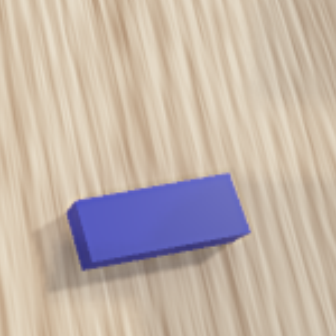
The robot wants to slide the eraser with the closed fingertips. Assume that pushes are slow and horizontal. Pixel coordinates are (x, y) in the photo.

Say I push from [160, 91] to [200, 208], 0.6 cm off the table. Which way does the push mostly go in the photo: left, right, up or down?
down

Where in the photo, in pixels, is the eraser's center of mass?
[155, 222]

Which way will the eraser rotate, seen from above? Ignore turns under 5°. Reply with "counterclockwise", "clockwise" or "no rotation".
clockwise
